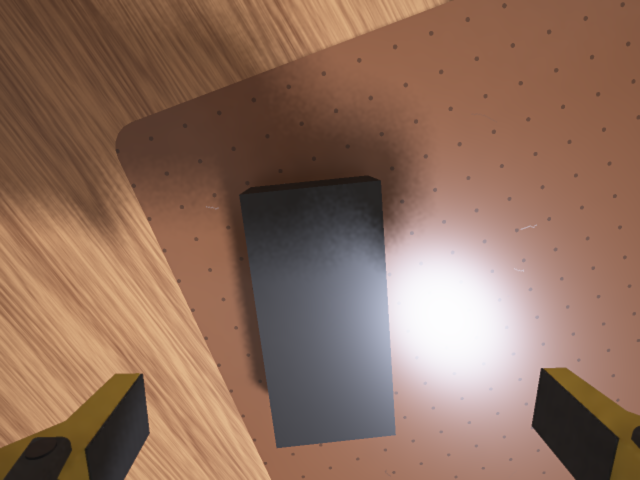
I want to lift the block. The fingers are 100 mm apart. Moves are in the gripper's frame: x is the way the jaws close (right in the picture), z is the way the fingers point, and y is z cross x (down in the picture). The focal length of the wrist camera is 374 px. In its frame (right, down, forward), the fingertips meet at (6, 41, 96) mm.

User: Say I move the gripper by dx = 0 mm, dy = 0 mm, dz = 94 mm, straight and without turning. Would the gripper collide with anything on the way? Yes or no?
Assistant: Yes
